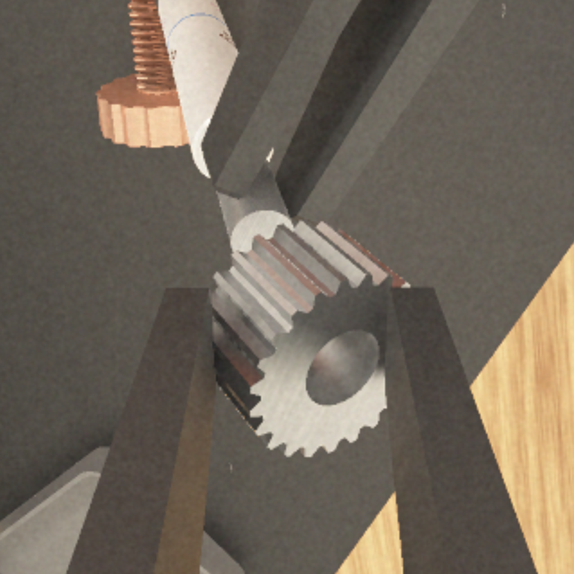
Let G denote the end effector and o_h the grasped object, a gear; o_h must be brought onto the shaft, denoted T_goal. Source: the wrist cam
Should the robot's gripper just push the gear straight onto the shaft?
No. Swing the gear's tail end 19° left and 5° closer to the camera, pivoting on its leading end. Shift the gear 2 mm farther from the camera. Then guide it straight on.
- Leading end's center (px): (282, 307)
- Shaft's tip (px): (263, 238)
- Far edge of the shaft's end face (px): (271, 264)
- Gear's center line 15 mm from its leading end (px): (342, 367)
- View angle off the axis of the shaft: 33°
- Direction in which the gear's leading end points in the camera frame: [-0.52, -0.40, 0.76]
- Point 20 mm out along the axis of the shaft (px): (287, 311)
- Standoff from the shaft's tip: 22 mm
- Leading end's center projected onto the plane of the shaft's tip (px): (256, 227)
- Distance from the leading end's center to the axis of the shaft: 2 mm
